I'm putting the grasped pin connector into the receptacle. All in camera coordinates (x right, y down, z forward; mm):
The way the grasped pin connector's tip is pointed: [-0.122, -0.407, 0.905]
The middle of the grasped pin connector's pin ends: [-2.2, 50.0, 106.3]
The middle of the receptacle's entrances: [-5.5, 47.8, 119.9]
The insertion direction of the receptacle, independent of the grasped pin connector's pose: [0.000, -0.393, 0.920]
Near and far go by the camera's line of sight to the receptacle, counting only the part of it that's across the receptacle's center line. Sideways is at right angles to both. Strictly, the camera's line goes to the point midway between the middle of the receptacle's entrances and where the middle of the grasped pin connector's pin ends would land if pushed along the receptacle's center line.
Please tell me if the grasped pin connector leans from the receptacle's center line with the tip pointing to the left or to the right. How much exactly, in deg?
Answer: 7 deg left
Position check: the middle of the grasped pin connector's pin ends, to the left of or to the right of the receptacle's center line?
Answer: right
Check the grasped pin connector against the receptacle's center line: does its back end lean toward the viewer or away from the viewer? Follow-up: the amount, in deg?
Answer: 1 deg away
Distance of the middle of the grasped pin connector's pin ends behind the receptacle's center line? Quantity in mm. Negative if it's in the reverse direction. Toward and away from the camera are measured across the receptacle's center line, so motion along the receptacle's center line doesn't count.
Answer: -3
